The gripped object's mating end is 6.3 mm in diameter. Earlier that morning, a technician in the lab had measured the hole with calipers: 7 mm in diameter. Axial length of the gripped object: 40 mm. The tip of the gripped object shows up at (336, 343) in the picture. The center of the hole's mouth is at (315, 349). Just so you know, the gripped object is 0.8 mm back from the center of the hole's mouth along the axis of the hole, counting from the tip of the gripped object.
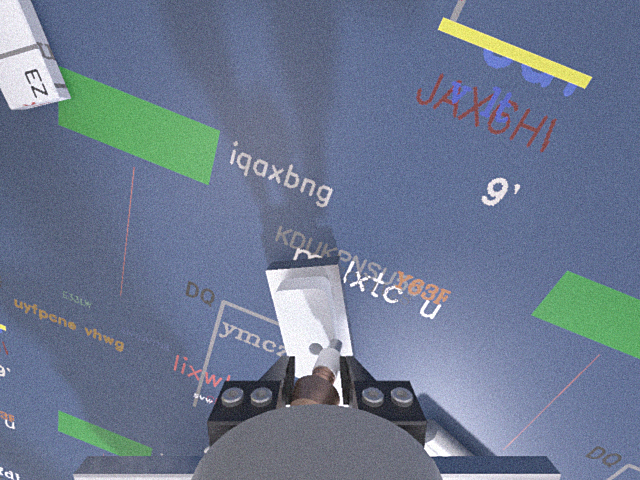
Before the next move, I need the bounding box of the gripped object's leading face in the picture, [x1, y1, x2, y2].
[329, 338, 342, 349]
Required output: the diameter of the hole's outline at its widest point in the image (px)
15
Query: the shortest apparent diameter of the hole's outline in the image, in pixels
11
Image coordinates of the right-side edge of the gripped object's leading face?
(342, 345)
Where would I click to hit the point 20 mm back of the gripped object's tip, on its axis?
(324, 374)
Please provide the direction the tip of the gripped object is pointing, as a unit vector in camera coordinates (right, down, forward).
[0.29, -0.34, 0.90]
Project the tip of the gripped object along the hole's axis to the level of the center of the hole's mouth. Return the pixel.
(336, 342)
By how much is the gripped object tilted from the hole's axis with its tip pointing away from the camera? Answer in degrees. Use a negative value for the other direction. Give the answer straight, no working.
+1
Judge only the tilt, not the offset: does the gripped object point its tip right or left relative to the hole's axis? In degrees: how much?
8° right
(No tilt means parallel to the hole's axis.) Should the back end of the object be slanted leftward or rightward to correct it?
It should be slanted rightward.
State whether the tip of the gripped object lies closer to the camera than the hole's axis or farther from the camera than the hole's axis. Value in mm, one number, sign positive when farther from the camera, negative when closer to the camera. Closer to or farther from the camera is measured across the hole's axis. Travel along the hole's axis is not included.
-6
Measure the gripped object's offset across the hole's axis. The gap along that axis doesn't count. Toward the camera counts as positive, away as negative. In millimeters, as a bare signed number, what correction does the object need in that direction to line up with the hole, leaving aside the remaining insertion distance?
-6
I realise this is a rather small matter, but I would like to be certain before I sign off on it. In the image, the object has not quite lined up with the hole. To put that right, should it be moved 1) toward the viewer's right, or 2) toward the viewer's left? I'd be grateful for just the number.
2
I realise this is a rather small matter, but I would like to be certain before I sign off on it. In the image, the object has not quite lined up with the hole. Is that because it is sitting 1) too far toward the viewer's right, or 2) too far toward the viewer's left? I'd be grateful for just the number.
1
